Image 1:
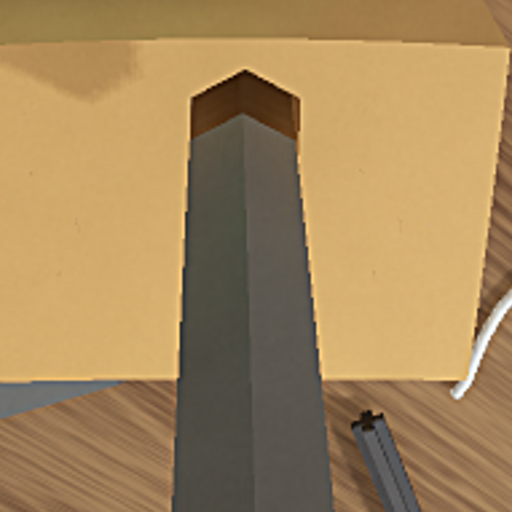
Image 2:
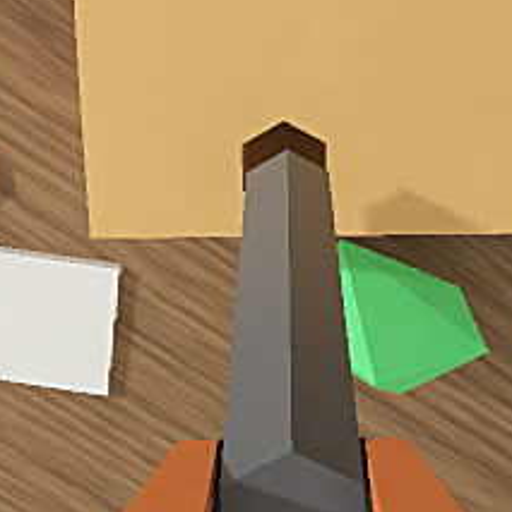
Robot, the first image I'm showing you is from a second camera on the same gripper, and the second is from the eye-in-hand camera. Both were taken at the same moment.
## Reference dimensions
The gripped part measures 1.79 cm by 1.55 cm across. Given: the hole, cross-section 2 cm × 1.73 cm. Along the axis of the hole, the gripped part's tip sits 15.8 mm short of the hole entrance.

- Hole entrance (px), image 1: x=244, y=126
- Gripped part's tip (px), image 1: x=242, y=167
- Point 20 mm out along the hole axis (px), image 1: x=247, y=181
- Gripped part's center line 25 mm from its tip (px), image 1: x=244, y=248
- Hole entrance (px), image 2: x=284, y=167
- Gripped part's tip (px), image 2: x=288, y=194
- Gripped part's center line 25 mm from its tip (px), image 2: x=288, y=243
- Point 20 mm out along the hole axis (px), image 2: x=284, y=201
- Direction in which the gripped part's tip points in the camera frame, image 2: [0.00, -0.38, 0.93]
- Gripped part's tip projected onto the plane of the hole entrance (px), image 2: x=288, y=168
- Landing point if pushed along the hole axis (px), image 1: x=240, y=125

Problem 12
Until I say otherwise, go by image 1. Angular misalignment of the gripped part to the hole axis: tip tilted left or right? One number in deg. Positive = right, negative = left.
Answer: 0

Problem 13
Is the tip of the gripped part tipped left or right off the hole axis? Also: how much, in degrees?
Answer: 0°

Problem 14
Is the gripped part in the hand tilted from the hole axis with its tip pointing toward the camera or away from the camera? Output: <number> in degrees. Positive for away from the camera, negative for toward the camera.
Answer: 0

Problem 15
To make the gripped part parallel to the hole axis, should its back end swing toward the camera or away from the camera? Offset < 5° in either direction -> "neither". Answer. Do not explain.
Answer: neither

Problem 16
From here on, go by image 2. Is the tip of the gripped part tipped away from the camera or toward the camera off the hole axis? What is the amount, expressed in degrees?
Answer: 0°
